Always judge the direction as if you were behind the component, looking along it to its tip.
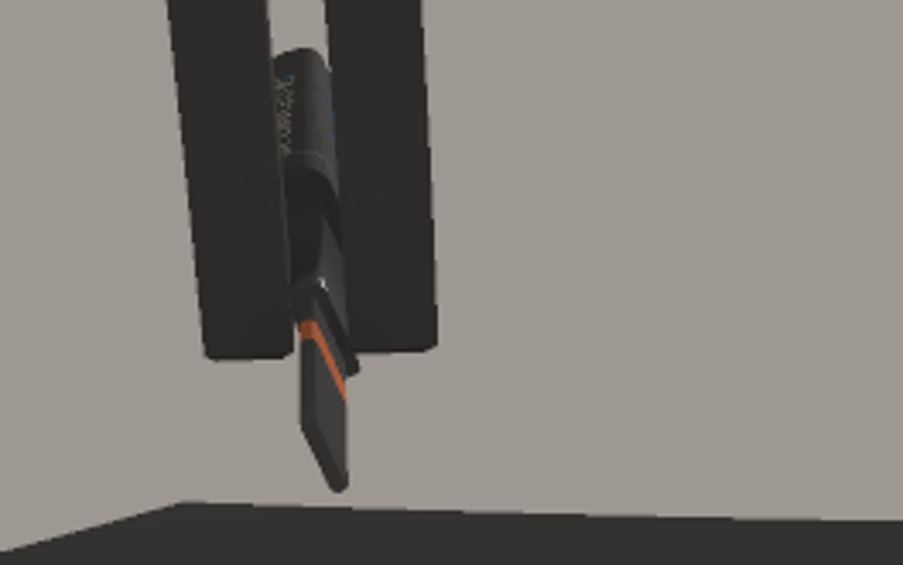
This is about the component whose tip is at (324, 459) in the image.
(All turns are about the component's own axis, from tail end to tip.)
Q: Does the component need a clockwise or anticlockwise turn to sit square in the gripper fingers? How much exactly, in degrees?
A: Anticlockwise, 15 degrees
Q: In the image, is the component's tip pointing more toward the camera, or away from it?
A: Toward
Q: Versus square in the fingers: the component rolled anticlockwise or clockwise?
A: Clockwise
